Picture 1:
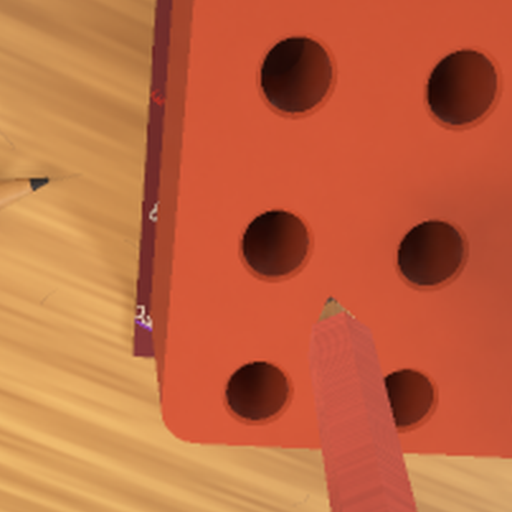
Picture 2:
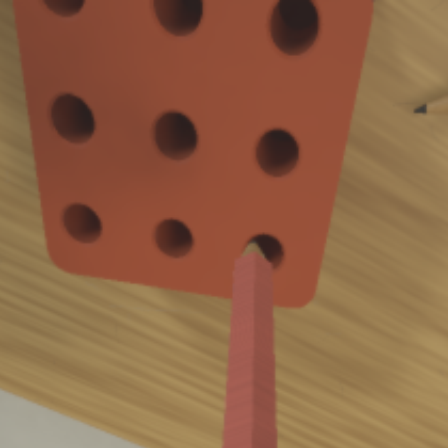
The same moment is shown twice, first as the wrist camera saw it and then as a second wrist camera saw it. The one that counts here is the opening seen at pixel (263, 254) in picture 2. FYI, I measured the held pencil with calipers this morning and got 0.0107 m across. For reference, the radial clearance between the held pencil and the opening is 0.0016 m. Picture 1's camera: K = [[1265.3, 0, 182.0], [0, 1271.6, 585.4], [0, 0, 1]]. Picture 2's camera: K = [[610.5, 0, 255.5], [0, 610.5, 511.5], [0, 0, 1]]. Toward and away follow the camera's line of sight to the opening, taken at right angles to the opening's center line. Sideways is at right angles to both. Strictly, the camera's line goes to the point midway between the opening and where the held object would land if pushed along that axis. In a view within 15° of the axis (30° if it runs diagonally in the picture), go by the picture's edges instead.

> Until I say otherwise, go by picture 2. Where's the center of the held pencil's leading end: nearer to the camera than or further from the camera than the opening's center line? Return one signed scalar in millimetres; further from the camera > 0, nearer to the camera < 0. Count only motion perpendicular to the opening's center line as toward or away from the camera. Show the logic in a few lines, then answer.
Picture 2: leading end at (253, 242), opening at (263, 254)
Picture 1: leading end at (330, 300), opening at (296, 76)
Let g be the gap along the axis, d the offset away from picture 2's camera, and s the offset to the right in picture 2
s ≈ -4.1 mm
In picture 2 it looks -2.5 mm out along the axis: 0.43 g + 0.9 d + 0.02 s = -2.5
In picture 1 it looks 32.2 mm out along the axis: 0.24 g - 0.67 d - 0.71 s = 32.2
Solving: g = 49.1 mm, d = -26.1 mm
So: -26.1
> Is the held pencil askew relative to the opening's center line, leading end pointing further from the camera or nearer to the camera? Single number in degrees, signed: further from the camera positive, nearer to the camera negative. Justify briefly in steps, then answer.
If it were straight, the held pencil would be seen about 25° from end-on
It's seen about 23° from end-on
Its back end leans 25 - 23 = 2° nearer to the camera, so its leading end points further from the camera
So: 2
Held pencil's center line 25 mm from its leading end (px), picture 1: (342, 360)
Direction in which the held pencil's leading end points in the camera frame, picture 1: [0.02, -0.56, 0.83]
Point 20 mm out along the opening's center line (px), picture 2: (259, 281)
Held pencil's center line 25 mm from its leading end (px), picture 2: (252, 285)
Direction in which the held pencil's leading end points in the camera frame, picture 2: [0.00, -0.73, 0.69]
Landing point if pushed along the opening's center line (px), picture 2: (267, 175)
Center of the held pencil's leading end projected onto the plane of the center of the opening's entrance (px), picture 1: (291, 214)
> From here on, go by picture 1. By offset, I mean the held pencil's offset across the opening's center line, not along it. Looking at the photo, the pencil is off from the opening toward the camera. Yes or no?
No
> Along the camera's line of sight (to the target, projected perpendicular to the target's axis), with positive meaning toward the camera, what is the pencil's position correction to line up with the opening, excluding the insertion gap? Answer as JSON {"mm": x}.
{"mm": 22.7}
